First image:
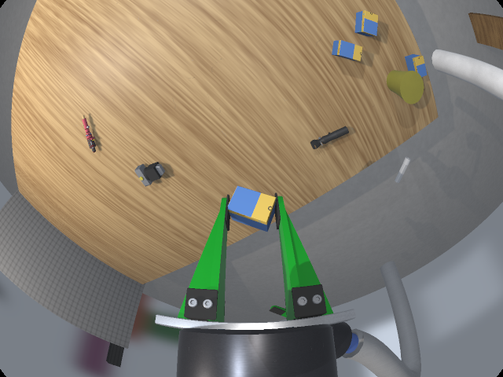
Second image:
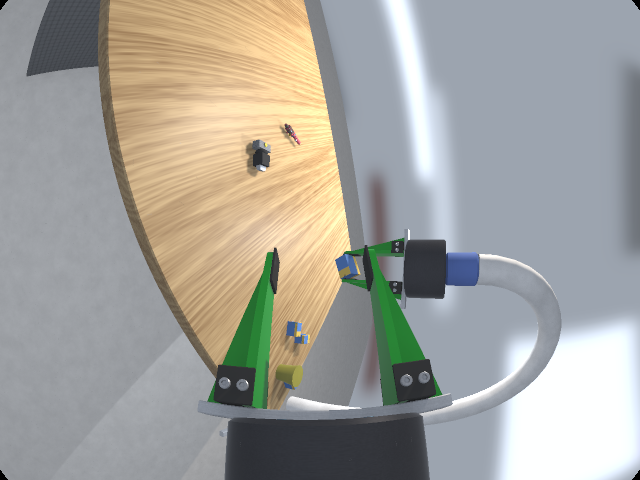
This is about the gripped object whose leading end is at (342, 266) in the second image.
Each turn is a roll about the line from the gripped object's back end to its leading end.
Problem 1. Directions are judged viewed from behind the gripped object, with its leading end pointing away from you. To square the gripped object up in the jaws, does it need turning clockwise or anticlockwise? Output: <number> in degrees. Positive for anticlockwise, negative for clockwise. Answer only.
+23
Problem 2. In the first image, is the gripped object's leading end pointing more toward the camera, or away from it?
Away
